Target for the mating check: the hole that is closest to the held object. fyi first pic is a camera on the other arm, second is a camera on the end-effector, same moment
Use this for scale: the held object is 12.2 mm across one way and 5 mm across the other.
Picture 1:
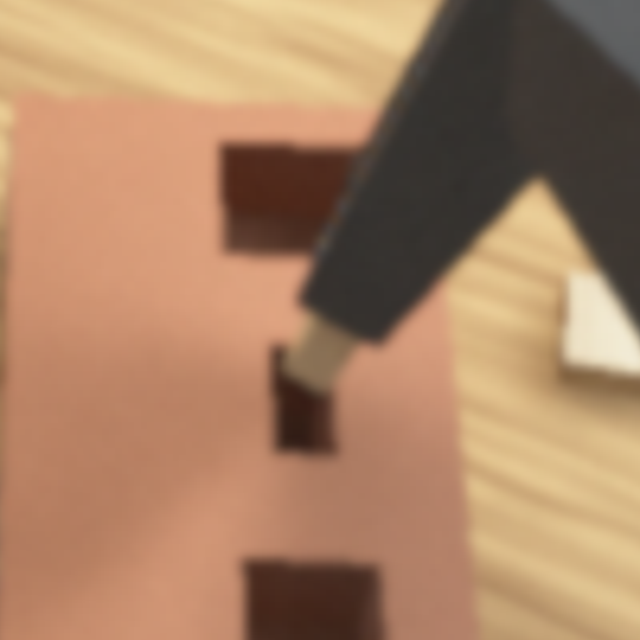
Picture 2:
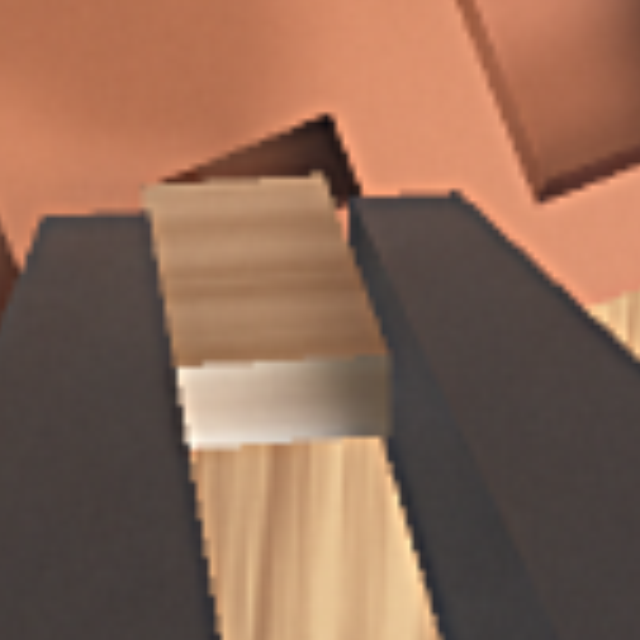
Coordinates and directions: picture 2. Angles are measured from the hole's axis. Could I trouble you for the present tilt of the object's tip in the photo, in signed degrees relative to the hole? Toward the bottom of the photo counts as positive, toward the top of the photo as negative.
-12.7°
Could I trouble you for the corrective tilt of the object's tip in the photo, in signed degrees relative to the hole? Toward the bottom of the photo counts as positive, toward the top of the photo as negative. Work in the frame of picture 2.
+12.7°
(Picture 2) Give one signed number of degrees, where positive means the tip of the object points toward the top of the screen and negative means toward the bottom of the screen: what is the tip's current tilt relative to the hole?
12.7
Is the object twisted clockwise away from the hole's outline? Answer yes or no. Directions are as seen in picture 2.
Yes
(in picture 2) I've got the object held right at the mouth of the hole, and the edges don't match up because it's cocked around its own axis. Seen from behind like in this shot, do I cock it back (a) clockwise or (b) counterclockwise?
b
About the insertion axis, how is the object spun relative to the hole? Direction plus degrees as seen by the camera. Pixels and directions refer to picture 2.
CW 21.7°
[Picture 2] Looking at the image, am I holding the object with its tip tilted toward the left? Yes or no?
Yes
